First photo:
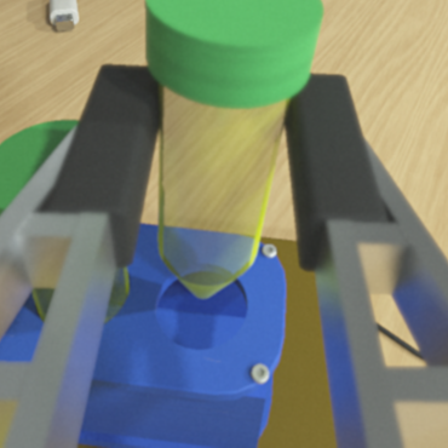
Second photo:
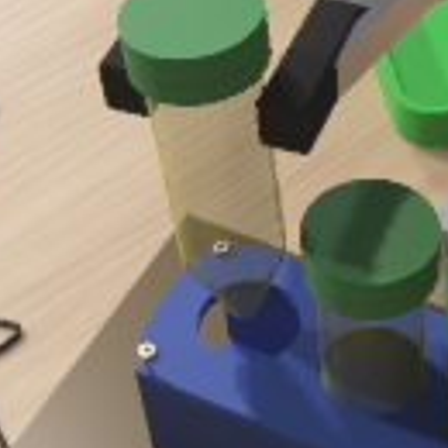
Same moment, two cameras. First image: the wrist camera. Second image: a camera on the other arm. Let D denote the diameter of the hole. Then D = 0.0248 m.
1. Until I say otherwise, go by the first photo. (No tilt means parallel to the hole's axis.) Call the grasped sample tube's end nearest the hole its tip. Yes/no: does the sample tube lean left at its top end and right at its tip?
no
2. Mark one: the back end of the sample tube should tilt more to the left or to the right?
left
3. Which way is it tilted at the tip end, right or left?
left
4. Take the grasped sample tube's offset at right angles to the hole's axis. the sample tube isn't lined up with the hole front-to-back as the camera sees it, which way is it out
back, away from the camera
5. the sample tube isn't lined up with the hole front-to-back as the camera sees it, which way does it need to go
forward, toward the camera
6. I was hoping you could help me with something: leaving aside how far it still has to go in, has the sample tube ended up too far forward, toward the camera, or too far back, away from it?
back
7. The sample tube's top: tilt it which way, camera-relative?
Away from the camera.
